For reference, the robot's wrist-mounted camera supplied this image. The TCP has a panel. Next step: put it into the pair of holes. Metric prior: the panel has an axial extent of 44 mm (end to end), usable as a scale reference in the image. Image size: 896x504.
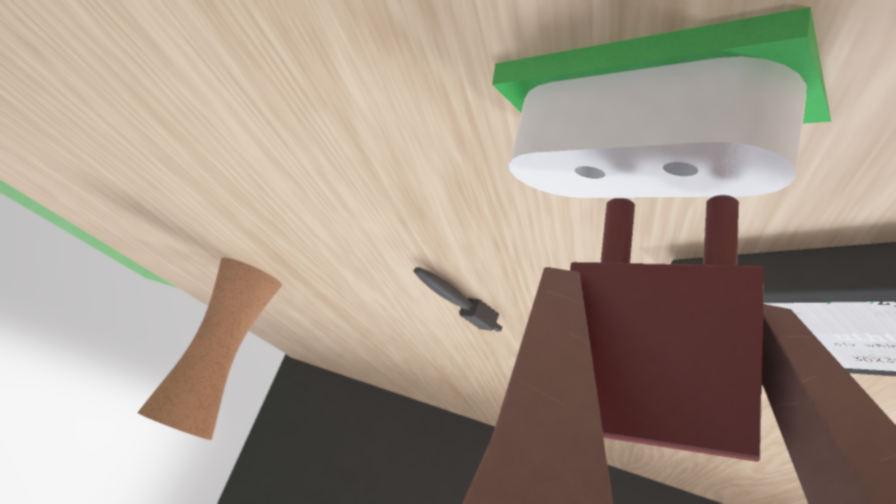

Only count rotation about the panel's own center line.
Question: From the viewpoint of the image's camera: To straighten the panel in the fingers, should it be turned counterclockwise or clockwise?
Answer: clockwise

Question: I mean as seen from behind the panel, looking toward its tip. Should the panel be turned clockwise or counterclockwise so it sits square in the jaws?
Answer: clockwise

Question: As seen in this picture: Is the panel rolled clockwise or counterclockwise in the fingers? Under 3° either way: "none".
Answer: counterclockwise
